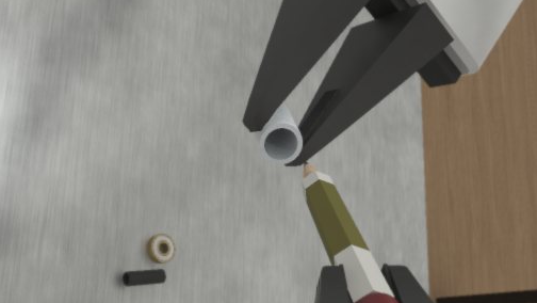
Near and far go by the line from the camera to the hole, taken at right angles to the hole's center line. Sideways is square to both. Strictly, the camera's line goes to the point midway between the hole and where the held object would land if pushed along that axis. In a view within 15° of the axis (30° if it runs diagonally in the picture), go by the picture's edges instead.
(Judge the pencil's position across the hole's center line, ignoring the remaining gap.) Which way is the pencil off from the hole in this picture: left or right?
right
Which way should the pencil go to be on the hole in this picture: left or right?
left
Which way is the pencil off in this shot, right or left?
It's off to the right.
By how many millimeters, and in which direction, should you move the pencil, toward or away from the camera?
9.6 mm toward the camera
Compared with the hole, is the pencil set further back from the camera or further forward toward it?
Further back
